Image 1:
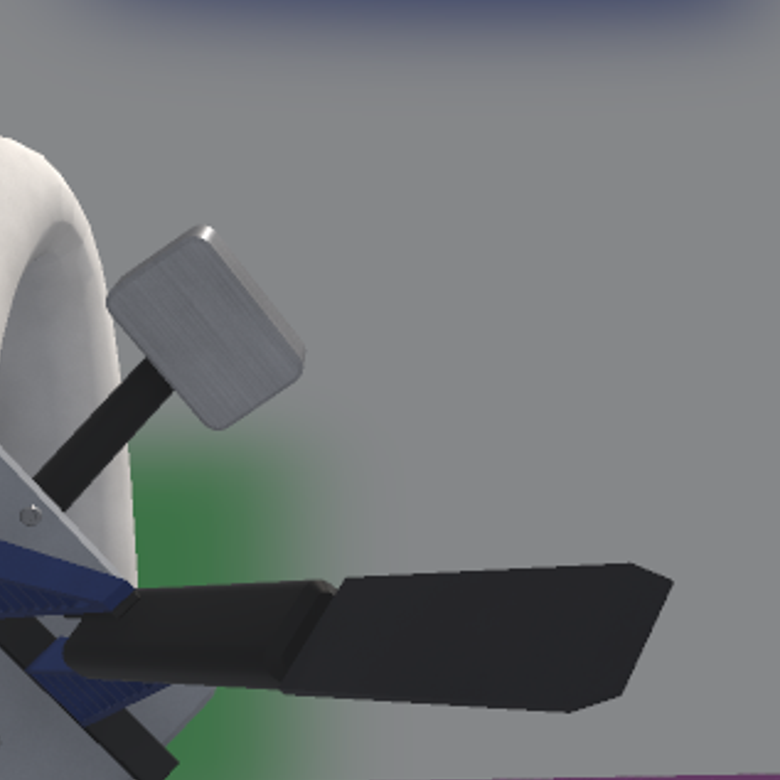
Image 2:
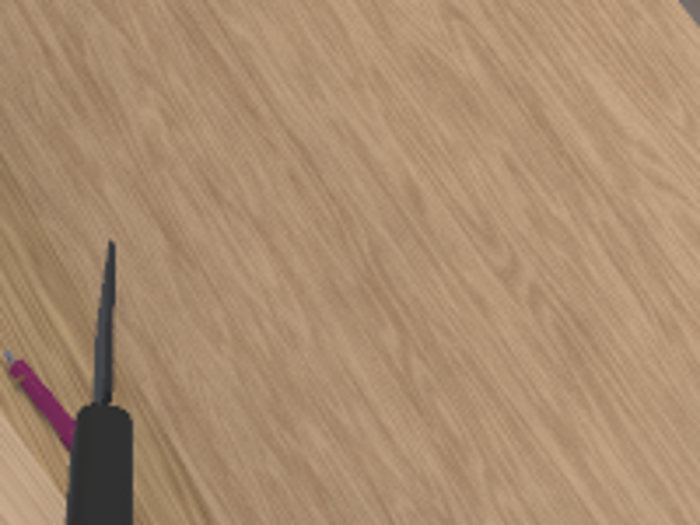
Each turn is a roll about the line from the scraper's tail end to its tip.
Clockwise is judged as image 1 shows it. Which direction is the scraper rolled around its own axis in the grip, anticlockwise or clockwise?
anticlockwise
